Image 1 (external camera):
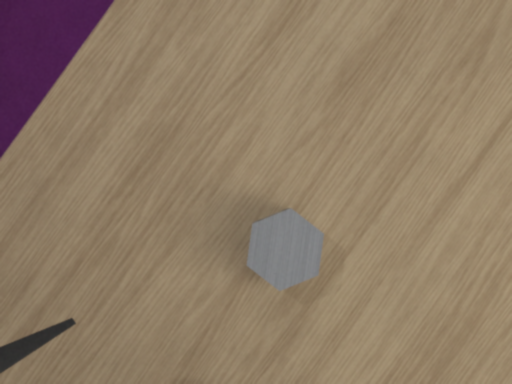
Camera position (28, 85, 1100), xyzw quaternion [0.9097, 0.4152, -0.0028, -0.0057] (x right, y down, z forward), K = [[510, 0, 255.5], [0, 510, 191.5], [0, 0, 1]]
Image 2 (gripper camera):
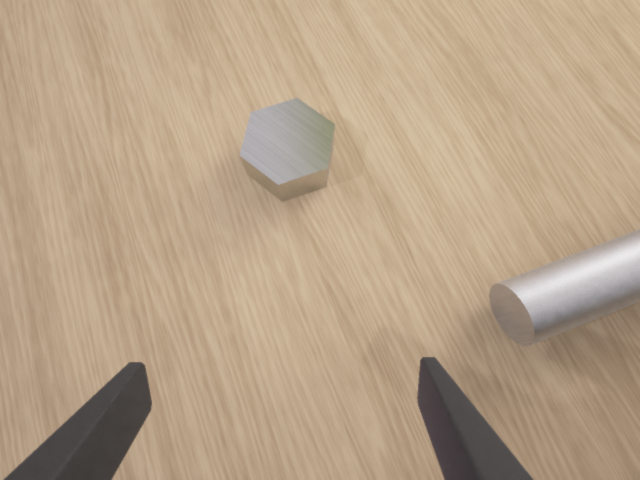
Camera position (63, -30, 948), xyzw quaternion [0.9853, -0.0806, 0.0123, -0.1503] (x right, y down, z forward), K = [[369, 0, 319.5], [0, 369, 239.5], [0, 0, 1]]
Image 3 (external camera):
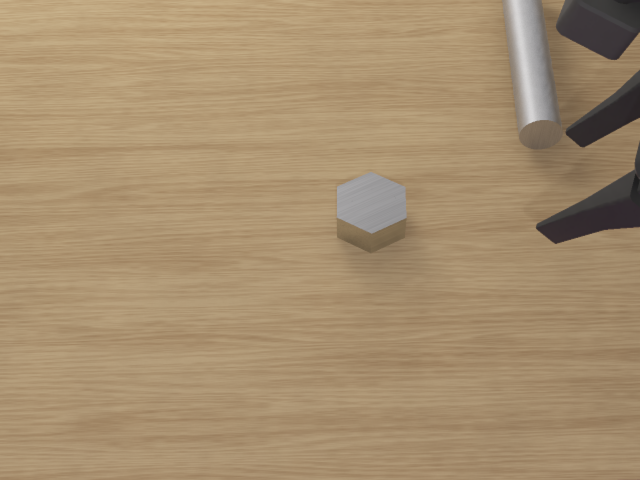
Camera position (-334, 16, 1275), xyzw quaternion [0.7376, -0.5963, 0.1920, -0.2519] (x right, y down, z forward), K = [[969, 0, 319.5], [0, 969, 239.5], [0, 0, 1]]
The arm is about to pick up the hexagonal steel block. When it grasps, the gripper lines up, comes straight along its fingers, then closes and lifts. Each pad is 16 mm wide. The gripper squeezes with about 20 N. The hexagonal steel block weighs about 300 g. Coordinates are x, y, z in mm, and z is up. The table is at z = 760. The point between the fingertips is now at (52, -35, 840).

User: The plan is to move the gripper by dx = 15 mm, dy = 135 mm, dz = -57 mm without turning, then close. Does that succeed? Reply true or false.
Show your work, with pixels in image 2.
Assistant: Open fingertips: (218, 102) and (357, 100)
Their height above the table: 22 mm
Way in: clear.
The fingers overlap it by 5 mm from their tips.
They meet a corner or a slope.
That's too steep for friction to hold.
Answer: false

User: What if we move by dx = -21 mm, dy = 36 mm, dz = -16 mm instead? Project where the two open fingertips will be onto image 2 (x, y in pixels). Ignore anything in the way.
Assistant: (104, 279) and (321, 276)

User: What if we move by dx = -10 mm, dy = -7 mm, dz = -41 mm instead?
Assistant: (170, 401) and (368, 398)
